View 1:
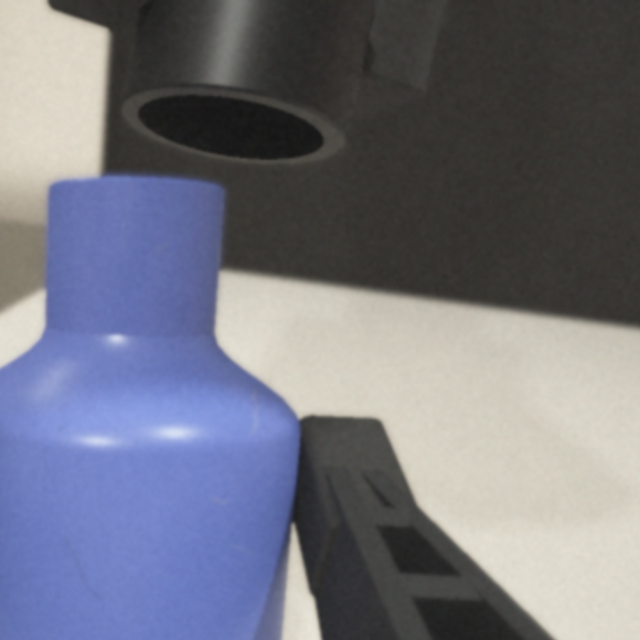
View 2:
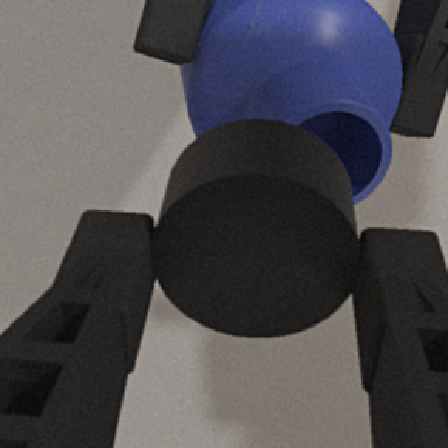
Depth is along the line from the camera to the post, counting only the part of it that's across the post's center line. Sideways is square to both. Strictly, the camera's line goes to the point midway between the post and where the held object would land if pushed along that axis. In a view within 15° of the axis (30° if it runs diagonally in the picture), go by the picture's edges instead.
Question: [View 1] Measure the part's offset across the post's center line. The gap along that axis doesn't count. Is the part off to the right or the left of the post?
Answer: It's off to the right.
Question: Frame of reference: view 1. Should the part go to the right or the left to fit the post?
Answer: It should go to the left.
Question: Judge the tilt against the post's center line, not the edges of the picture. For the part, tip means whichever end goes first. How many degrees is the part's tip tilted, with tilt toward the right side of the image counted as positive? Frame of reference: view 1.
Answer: -9°
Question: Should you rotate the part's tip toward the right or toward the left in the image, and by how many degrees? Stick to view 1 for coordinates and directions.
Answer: Toward the right, 9°
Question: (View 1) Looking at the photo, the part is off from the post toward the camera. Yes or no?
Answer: No
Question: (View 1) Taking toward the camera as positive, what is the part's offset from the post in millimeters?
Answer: -6.1 mm
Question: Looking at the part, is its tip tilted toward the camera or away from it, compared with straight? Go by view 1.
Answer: toward
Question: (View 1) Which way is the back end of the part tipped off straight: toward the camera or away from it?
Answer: The back end is tipped away from the camera.
